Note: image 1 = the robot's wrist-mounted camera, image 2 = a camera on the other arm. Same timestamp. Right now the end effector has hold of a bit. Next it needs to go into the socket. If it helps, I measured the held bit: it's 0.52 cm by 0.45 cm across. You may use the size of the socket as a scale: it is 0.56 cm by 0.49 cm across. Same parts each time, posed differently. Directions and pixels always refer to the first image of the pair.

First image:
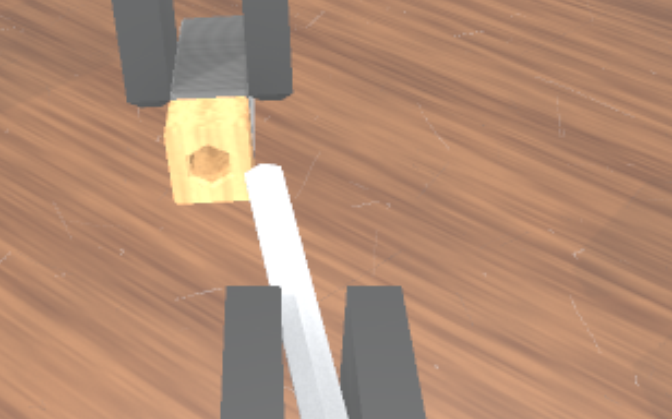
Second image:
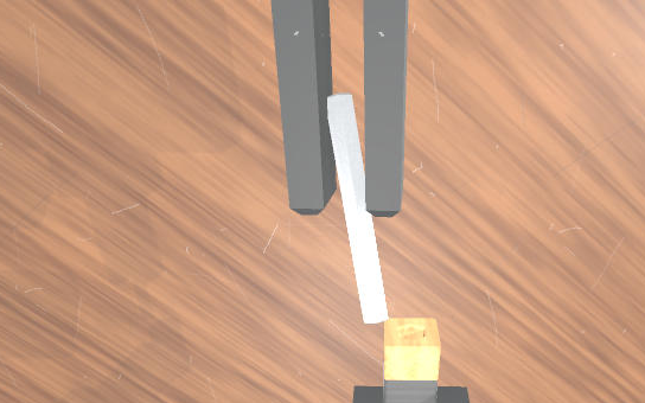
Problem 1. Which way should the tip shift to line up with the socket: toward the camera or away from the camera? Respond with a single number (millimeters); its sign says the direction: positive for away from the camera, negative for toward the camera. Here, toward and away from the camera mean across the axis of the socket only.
0.7
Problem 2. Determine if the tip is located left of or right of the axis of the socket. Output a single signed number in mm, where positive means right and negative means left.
6.6
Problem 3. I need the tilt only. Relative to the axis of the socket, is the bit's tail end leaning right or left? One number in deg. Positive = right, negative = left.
11
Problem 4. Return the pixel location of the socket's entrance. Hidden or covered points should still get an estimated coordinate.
x=210, y=166
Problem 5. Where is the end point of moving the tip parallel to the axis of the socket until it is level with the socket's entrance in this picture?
x=263, y=164
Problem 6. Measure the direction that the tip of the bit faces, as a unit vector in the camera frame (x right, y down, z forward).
[-0.20, -0.78, 0.59]

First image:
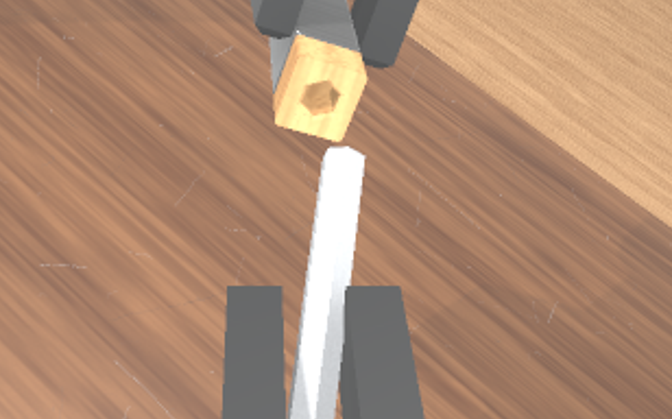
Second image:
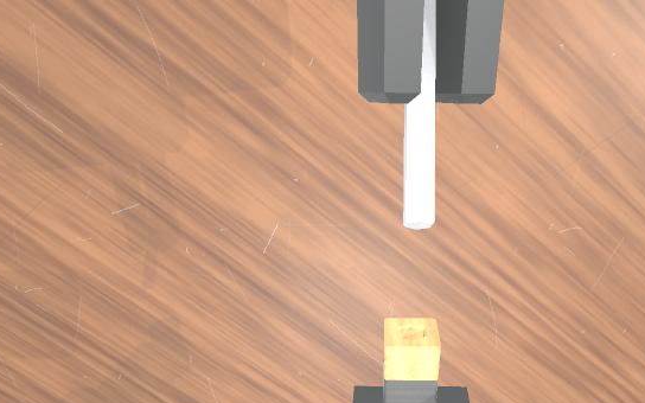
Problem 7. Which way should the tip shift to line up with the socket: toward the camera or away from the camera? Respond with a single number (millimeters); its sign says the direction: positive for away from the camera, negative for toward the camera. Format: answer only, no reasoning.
3.5
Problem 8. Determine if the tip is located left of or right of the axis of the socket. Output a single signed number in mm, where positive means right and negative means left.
1.8
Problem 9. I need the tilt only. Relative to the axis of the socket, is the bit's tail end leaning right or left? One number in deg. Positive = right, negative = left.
-15
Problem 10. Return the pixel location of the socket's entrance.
x=320, y=100
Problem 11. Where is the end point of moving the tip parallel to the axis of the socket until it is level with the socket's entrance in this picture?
x=329, y=75
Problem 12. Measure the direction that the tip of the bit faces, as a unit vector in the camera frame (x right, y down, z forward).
[0.14, -0.90, 0.41]

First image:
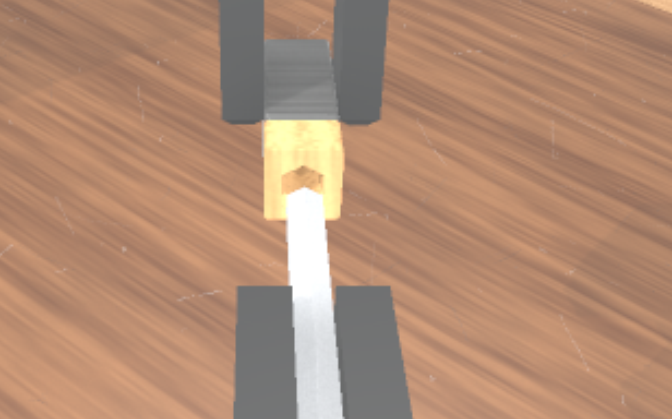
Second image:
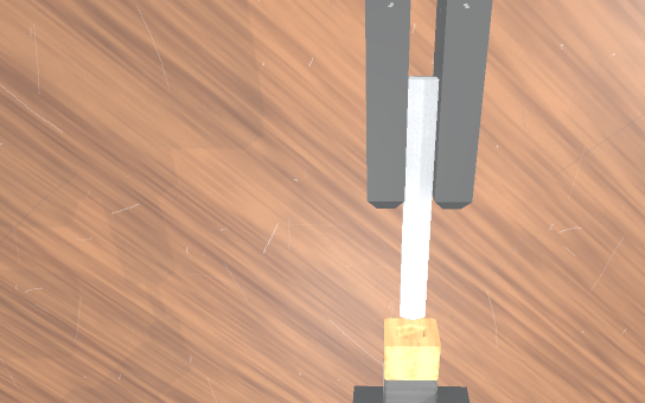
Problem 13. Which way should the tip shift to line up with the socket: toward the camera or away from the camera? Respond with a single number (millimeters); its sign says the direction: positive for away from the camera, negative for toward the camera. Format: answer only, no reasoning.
0.1
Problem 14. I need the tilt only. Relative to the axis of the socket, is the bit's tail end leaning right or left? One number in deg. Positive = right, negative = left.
0
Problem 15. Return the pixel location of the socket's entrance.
x=303, y=186
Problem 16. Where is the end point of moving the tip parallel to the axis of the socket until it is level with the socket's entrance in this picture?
x=303, y=185
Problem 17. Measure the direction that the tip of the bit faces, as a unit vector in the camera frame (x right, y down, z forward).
[-0.02, -0.61, 0.79]
